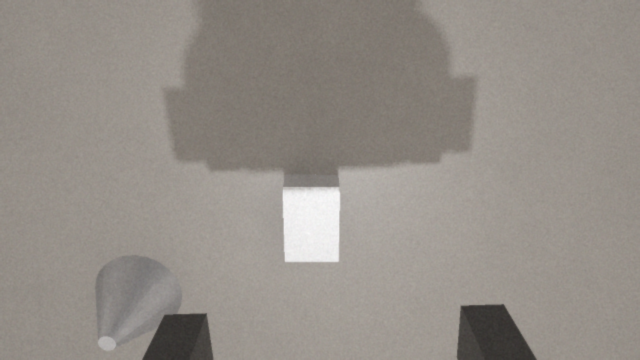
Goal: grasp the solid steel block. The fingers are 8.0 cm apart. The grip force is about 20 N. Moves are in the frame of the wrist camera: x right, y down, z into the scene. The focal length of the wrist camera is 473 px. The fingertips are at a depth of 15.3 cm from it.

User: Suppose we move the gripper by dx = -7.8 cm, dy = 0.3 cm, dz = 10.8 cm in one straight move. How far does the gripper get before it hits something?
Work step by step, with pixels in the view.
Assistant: Path of the gripper's tip: (334, 334) to (186, 276)
Height above the table: 10.7 cm to 0.8 cm
After 10.9 cm, a finger hits the solid steel cone at (118, 303).
Answer: About 10.9 cm

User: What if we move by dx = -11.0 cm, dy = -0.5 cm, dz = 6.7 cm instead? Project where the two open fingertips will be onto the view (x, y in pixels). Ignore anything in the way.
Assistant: (8, 278) and (178, 273)

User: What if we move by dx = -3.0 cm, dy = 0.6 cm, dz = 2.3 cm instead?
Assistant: (143, 333) and (357, 326)

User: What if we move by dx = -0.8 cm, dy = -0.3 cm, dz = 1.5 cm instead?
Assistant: (199, 316) and (424, 310)
